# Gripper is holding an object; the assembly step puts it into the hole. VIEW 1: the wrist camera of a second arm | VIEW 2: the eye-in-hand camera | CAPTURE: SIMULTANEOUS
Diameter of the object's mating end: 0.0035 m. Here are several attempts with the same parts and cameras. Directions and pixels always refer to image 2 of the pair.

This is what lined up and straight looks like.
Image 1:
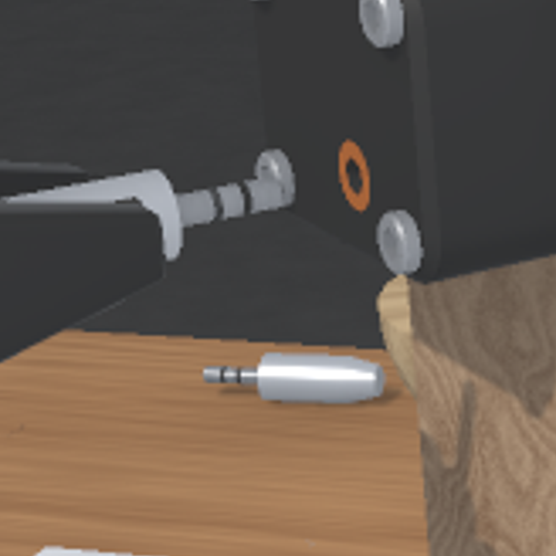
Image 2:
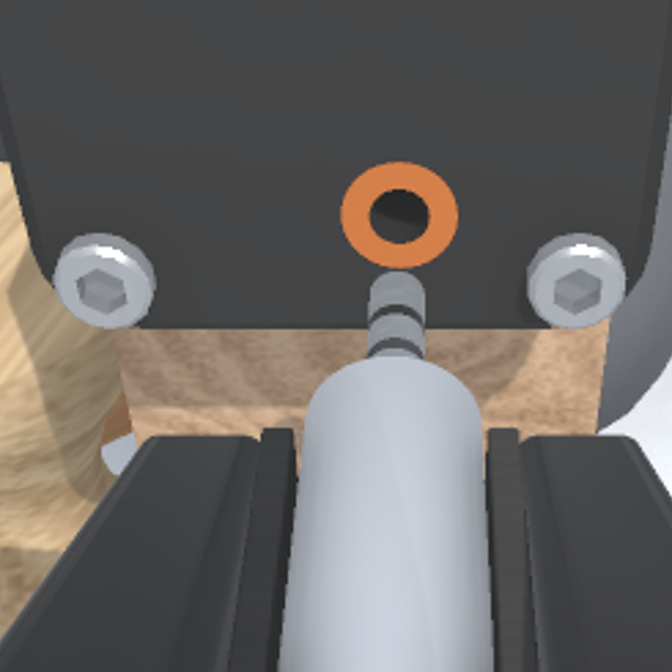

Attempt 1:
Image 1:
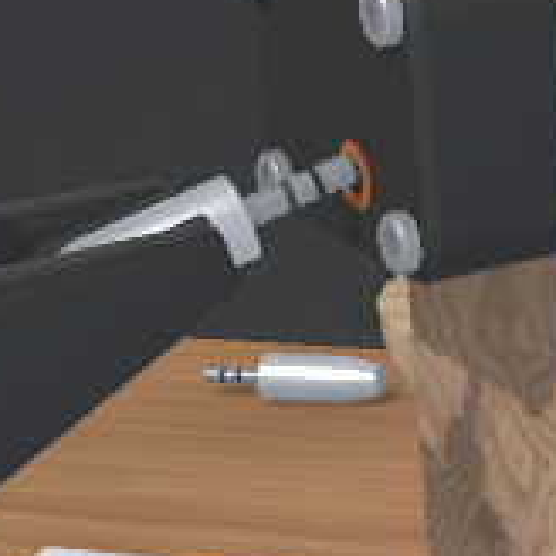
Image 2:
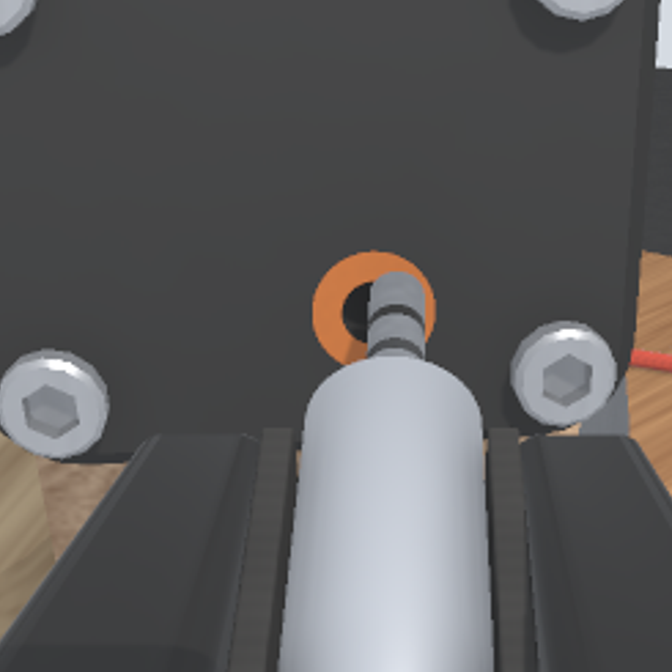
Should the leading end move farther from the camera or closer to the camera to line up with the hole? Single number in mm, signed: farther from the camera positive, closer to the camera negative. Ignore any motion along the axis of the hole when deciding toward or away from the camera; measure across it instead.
1

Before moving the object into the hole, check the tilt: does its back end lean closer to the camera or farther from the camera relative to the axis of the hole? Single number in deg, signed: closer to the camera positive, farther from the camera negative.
-13

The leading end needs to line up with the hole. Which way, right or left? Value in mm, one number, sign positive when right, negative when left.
-2

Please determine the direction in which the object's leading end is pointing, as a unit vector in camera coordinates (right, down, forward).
[0.00, -0.72, 0.69]

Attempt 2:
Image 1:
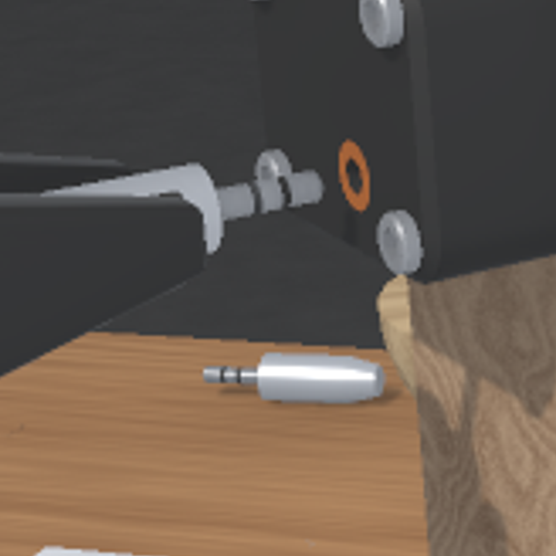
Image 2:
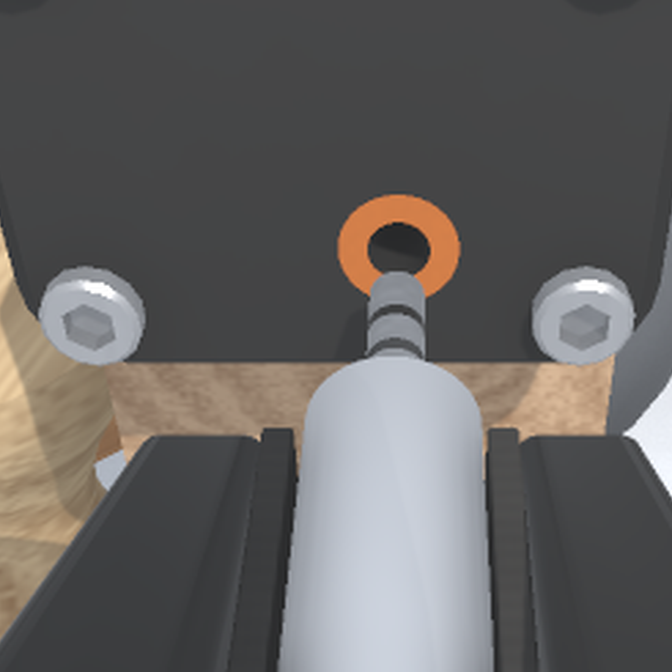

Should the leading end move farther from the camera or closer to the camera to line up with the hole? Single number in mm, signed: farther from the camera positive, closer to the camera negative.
0

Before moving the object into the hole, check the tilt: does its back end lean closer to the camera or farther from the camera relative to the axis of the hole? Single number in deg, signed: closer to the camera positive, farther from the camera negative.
0

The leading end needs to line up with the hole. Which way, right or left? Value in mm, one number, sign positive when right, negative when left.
0

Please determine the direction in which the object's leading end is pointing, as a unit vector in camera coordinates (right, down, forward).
[0.00, -0.72, 0.69]

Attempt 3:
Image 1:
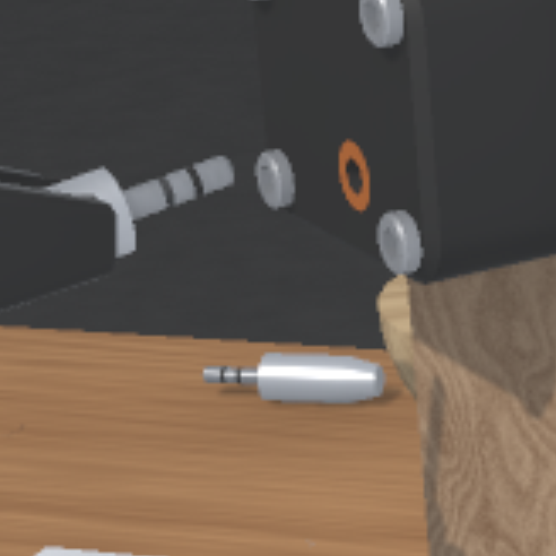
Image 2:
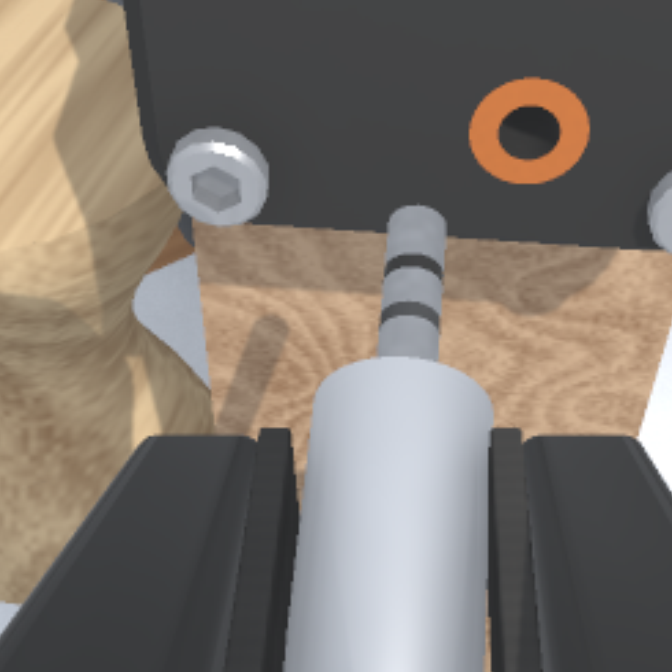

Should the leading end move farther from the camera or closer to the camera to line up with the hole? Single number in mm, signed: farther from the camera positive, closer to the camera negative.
2

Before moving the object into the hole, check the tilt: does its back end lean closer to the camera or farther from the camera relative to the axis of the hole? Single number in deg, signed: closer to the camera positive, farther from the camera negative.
-9

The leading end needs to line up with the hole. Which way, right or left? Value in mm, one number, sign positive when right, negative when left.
7

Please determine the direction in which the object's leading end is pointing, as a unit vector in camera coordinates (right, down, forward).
[0.05, -0.89, 0.45]

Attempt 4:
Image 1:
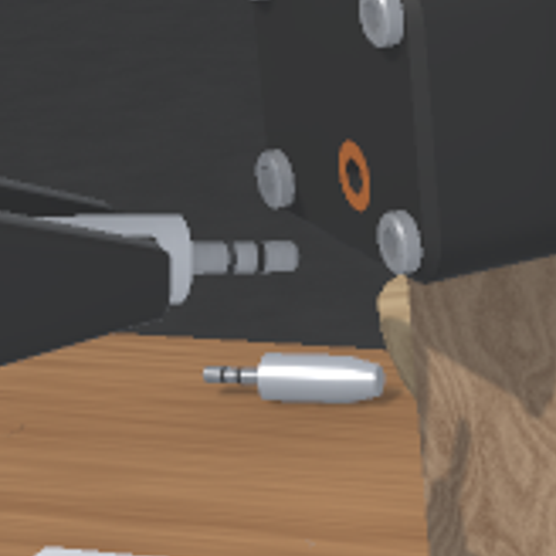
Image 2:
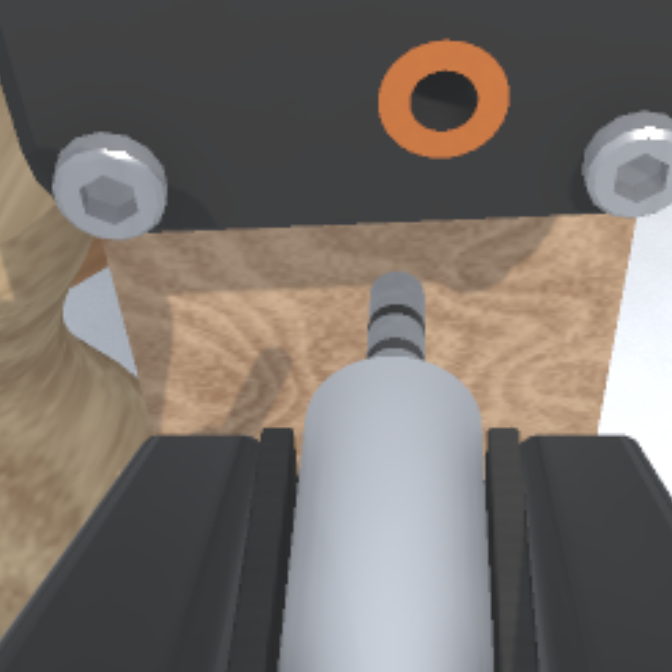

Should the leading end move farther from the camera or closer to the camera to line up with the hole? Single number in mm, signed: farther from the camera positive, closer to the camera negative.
-9

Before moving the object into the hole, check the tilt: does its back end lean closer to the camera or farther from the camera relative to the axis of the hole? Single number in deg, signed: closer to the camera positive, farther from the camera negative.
10

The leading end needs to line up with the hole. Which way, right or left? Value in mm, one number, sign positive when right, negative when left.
4

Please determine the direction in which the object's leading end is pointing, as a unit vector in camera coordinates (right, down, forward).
[0.00, -0.72, 0.69]

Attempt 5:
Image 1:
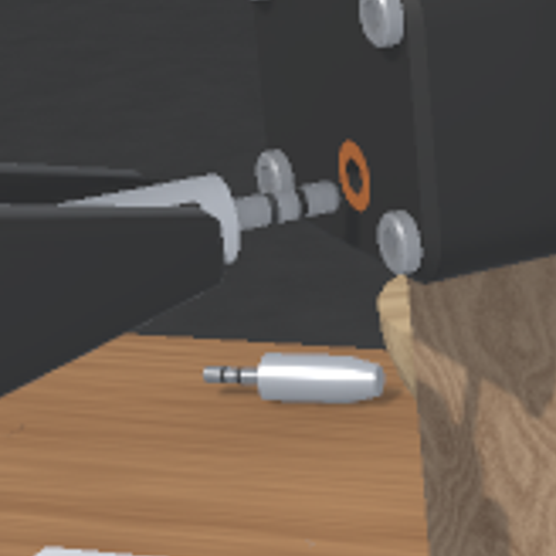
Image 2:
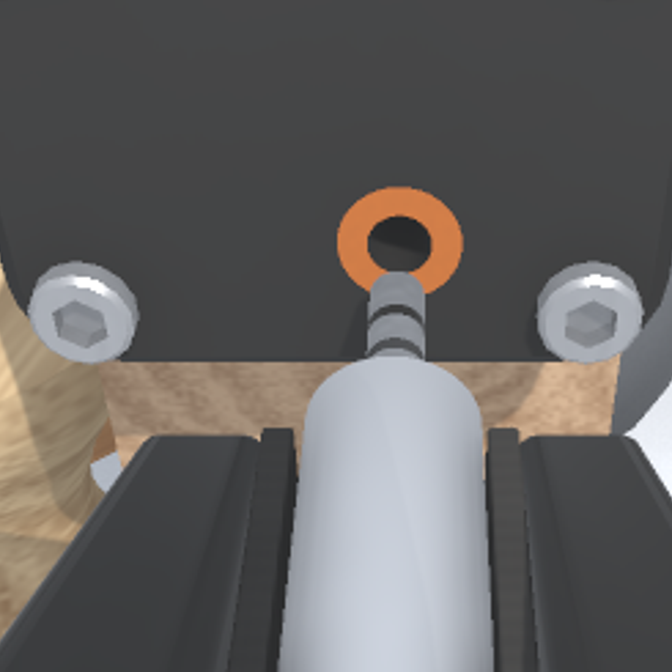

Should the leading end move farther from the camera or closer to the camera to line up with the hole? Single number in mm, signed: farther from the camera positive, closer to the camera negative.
-2

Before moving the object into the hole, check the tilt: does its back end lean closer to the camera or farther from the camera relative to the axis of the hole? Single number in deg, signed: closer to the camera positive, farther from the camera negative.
0

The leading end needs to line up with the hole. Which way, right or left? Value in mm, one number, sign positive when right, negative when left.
0

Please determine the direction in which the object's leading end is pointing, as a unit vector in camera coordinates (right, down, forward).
[0.00, -0.72, 0.69]
